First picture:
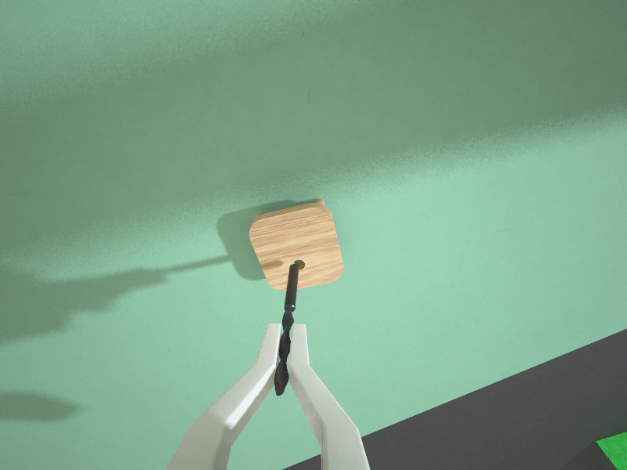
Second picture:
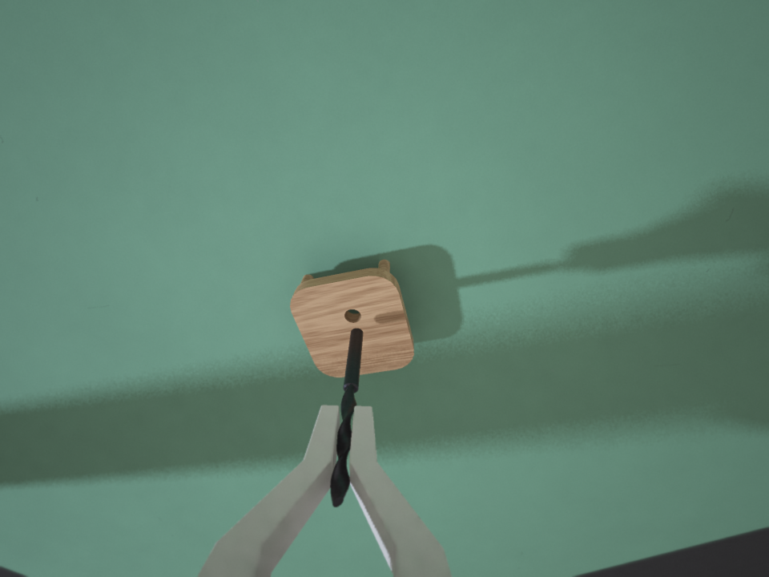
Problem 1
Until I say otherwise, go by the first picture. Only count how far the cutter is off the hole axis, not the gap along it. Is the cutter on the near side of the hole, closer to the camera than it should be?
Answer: Yes
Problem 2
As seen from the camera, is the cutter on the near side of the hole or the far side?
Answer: near
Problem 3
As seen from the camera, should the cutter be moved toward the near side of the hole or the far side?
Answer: far
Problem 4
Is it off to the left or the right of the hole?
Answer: left
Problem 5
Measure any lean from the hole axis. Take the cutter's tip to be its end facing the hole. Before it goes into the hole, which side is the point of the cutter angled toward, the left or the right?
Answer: It's angled toward the right.
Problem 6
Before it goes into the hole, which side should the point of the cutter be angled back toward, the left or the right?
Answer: It should be angled back toward the left.
